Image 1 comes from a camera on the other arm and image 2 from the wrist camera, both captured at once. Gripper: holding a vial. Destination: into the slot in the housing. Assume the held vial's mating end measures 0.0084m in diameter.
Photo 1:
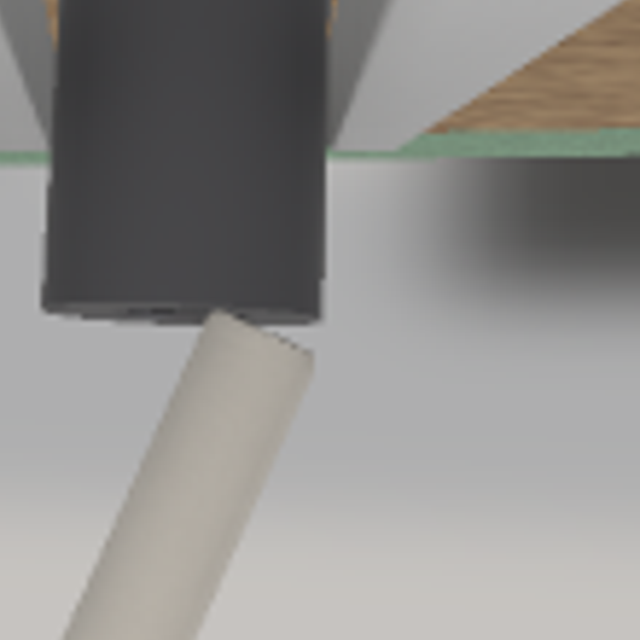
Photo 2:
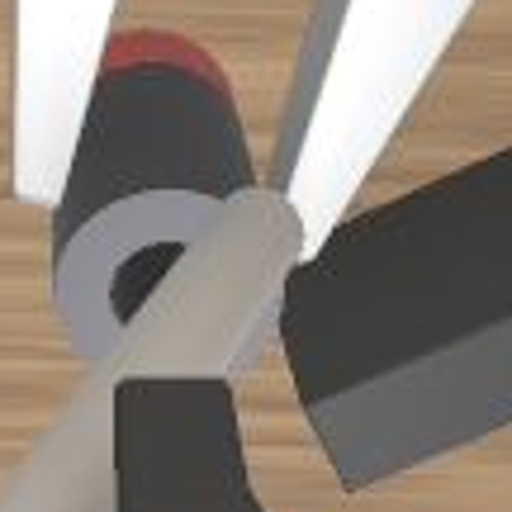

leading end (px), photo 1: (266, 331)
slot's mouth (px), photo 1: (181, 315)
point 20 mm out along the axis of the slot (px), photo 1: (170, 586)
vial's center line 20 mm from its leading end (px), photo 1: (147, 597)
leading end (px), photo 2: (263, 225)
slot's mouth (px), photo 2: (168, 294)
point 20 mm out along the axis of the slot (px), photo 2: (183, 408)
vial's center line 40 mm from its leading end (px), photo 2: (103, 451)
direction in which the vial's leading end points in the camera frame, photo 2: [0.42, -0.32, 0.85]
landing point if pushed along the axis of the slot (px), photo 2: (261, 217)
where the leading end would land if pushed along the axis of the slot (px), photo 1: (266, 308)
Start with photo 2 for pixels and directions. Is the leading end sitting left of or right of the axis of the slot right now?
right
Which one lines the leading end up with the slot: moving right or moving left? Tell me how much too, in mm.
left, 9.8 mm
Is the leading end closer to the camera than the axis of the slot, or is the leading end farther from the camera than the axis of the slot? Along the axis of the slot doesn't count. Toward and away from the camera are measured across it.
closer
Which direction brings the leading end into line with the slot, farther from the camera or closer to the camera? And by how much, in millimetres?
farther, 6.1 mm
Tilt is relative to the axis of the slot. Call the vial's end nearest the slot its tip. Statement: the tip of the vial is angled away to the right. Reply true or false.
true
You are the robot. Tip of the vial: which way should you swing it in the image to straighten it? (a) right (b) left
b
